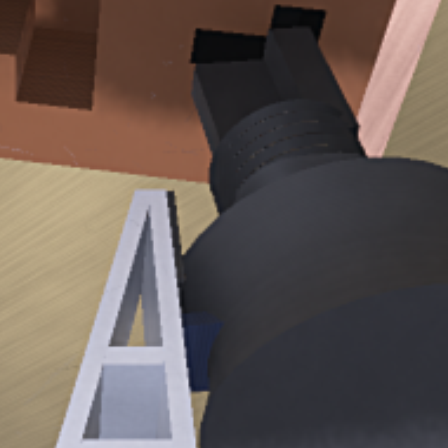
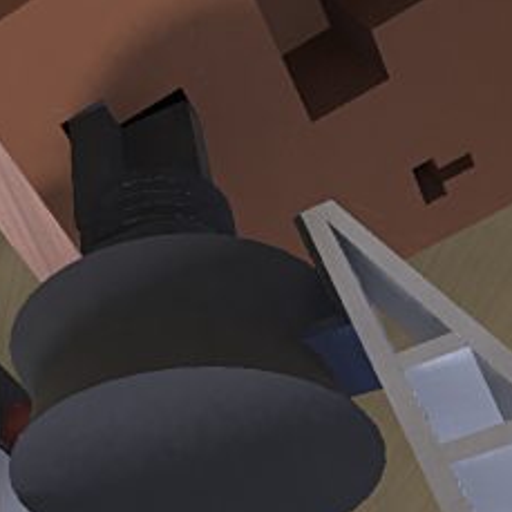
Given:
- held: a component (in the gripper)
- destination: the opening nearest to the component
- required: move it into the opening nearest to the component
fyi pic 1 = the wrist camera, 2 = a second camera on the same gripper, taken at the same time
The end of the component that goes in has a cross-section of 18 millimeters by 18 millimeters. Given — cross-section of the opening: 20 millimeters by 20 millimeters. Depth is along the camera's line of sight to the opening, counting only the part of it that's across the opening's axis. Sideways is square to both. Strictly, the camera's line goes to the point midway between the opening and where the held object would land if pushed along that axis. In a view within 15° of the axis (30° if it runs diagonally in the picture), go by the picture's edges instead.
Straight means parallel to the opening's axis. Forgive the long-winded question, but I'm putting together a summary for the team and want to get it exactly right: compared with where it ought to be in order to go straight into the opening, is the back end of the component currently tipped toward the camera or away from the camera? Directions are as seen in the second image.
Away
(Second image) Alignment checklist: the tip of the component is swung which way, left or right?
right
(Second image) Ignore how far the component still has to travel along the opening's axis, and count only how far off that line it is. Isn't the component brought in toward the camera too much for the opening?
Yes
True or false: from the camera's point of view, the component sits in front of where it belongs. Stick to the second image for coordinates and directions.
True
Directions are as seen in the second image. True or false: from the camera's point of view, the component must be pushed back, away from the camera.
True
